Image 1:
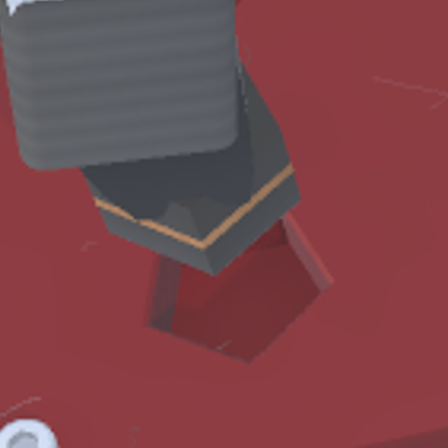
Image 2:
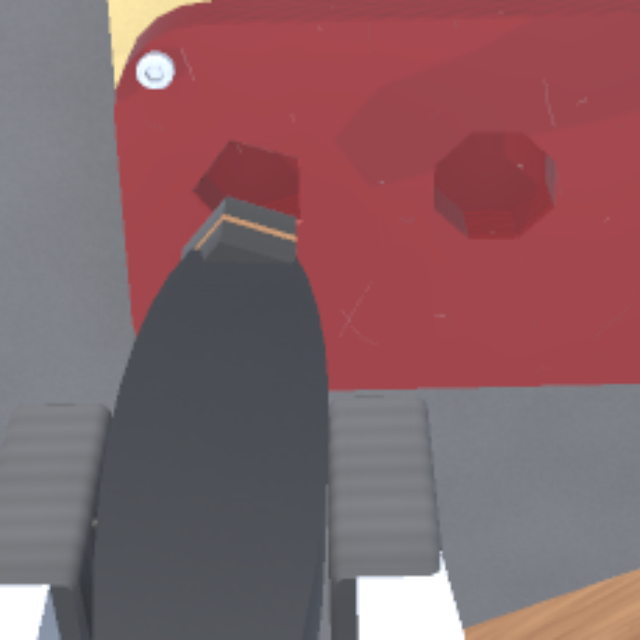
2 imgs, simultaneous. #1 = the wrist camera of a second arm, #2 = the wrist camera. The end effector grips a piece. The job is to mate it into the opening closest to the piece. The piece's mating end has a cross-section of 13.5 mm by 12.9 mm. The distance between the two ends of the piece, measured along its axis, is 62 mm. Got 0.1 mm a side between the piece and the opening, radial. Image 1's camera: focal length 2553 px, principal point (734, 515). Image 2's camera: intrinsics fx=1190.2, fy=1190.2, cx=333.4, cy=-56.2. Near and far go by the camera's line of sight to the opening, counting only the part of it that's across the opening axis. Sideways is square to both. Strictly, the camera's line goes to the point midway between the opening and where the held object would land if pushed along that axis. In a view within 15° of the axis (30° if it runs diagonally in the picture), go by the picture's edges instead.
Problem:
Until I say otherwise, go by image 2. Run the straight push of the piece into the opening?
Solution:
Not yet. Roll the piece 3° counterclockwise, as seen from its back end. Then slide it straight in.
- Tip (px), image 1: (203, 193)
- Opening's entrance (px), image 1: (233, 276)
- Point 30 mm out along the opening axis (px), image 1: (150, 47)
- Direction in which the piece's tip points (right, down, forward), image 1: [0.00, 0.40, 0.91]
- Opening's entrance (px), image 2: (251, 191)
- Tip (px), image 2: (245, 246)
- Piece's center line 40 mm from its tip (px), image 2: (216, 517)
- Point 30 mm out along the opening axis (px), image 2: (235, 347)
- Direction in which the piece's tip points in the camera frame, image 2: [-0.01, -0.32, 0.95]
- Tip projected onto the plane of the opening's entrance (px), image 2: (251, 192)
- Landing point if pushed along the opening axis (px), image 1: (233, 276)
